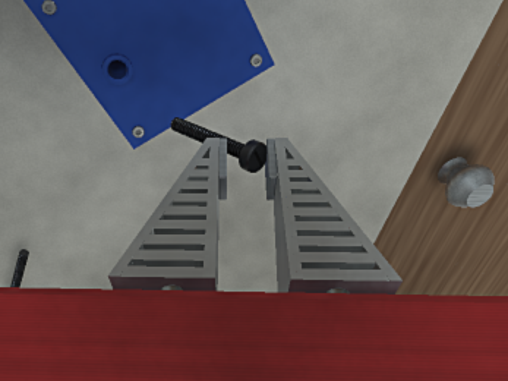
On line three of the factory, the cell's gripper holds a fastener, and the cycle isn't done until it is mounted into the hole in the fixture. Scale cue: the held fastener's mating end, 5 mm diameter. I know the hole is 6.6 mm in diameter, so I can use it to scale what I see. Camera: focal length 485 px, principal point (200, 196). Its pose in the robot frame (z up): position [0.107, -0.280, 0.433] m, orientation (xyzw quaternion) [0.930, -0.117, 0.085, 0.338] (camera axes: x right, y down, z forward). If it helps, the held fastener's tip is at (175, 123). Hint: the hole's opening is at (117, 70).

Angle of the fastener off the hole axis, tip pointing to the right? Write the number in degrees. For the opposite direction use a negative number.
-32
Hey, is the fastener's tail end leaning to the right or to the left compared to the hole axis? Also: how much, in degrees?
right, 32 degrees
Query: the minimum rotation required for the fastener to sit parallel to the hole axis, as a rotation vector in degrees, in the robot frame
[-4, -32, 4]
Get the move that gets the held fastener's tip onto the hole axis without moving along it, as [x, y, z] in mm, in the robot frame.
[-14.5, 19.2, -2.8]
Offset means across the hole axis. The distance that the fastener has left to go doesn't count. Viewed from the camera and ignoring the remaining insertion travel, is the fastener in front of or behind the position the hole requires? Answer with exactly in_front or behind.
behind
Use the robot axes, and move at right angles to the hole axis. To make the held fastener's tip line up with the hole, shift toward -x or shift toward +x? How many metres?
-x, 0.014 m
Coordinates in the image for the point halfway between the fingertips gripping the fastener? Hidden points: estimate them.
(246, 150)
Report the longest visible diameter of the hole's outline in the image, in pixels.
20 px
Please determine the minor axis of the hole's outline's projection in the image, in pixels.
19 px
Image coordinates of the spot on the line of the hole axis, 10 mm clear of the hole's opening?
(118, 80)
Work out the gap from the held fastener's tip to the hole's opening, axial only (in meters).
0.011 m
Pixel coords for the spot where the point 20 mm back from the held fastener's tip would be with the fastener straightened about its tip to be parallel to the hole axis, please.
(184, 150)
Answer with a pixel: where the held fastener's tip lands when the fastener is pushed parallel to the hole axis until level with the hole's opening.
(171, 112)
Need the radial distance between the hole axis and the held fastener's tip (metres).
0.024 m
